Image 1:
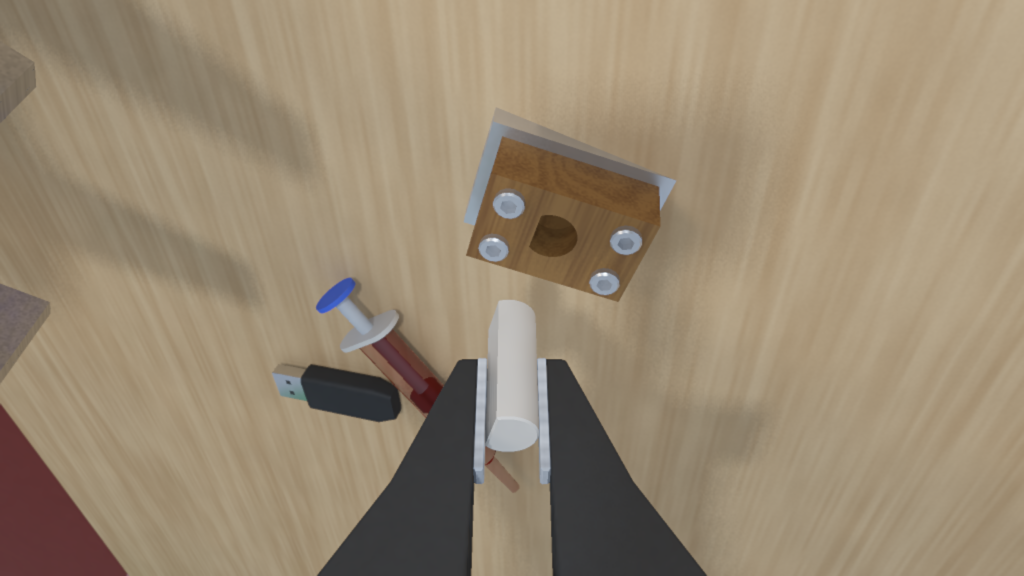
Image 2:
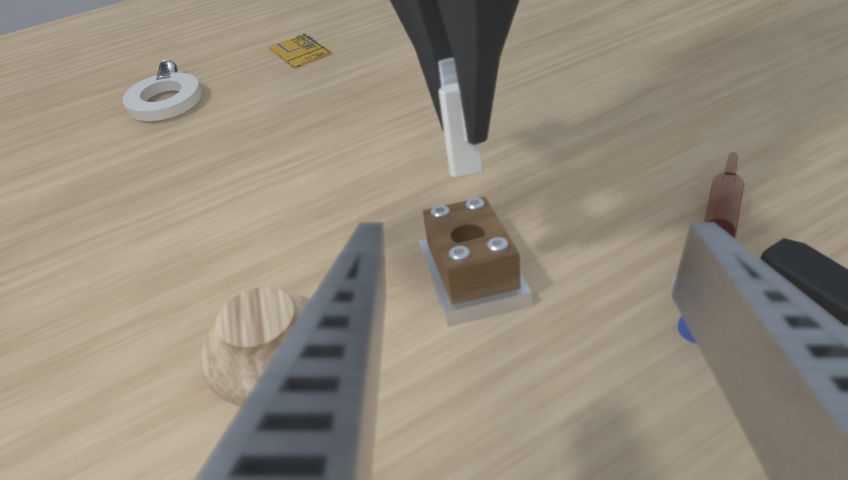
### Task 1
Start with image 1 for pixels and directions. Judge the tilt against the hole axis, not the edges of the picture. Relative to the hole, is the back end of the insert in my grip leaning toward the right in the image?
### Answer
Yes
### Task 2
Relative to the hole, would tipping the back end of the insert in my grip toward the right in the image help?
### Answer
No
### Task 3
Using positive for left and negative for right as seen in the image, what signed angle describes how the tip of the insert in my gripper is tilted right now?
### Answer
8.2°
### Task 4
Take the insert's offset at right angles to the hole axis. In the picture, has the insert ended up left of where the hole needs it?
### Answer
Yes
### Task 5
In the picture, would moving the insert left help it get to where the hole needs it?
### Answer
No
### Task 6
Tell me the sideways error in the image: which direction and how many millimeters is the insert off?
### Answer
Left, 5.6 mm
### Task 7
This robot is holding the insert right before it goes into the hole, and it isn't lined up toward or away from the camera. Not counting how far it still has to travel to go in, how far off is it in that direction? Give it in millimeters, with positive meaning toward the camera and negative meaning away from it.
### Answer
+0.7 mm
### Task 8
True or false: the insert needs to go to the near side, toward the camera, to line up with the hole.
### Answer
False
